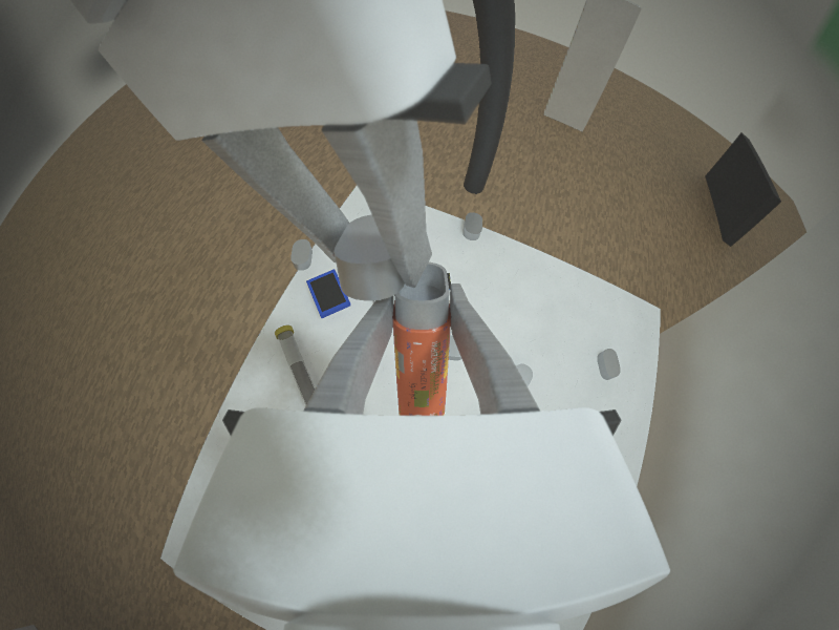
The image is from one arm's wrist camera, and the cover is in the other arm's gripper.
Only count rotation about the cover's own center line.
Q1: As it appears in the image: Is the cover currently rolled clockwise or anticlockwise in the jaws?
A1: anticlockwise
